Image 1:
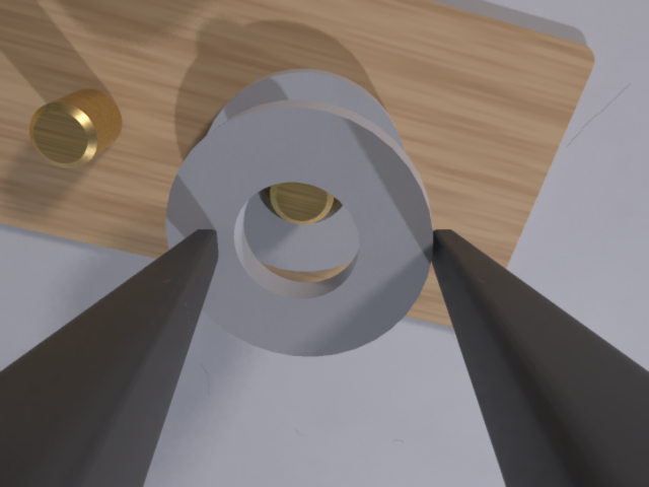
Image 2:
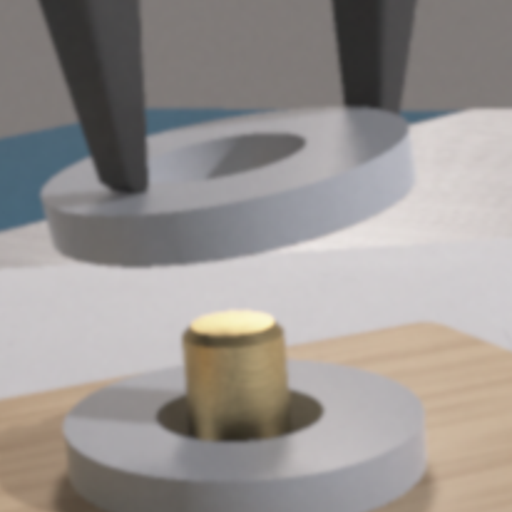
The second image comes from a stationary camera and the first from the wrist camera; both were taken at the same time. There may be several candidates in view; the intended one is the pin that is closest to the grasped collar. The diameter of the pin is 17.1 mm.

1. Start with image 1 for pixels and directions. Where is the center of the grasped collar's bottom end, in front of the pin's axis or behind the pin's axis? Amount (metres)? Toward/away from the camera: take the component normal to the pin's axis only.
0.0006 m behind

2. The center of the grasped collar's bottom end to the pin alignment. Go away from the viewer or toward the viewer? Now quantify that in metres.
0.0006 m toward

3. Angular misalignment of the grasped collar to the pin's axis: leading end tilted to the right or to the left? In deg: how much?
7.6 degrees right

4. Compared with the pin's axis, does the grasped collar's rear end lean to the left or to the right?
Left

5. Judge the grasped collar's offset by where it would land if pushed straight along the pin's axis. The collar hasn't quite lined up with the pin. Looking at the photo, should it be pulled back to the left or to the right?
It should be pulled back to the left.

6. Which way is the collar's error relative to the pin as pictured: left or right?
Right
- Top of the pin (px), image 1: (301, 197)
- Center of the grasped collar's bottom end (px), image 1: (302, 228)
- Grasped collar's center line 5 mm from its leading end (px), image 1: (298, 237)
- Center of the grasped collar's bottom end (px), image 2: (228, 204)
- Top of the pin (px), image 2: (231, 323)
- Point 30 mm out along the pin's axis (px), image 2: (217, 145)
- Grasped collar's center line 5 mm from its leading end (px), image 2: (223, 176)
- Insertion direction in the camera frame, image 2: [0.11, 0.98, 0.16]
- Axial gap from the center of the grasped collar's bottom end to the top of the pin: 0.0201 m
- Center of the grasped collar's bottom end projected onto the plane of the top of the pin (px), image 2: (238, 322)
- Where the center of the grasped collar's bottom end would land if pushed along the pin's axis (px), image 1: (304, 199)
